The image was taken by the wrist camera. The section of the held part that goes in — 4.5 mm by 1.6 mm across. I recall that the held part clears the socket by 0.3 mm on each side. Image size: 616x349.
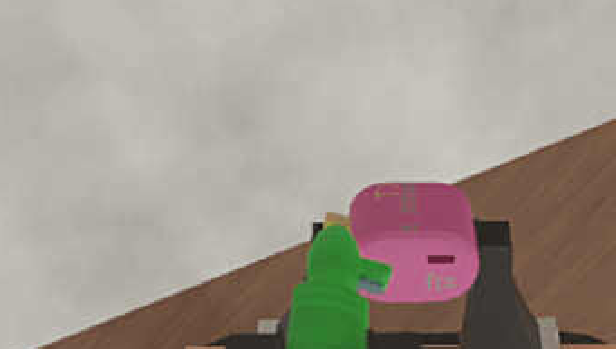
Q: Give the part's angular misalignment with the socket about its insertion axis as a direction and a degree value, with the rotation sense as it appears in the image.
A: clockwise 19 deg

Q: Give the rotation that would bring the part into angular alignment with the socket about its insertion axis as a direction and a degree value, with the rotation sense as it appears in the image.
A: anticlockwise 19 deg

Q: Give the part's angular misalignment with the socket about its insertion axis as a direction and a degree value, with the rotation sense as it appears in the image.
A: clockwise 19 deg

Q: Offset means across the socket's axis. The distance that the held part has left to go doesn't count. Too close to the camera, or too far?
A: Too close.

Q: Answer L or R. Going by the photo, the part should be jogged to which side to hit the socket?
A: R

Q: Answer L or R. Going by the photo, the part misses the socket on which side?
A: L

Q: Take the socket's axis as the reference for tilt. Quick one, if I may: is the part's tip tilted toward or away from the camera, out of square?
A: Away

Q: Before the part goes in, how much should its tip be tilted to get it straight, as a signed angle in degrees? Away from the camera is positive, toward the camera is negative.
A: -3°
